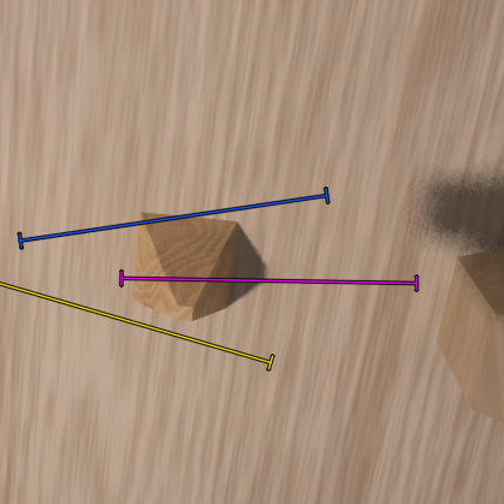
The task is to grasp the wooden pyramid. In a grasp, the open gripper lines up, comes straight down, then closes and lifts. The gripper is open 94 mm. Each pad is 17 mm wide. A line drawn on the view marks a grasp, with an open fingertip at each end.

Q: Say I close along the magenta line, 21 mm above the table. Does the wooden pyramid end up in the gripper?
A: Yes.
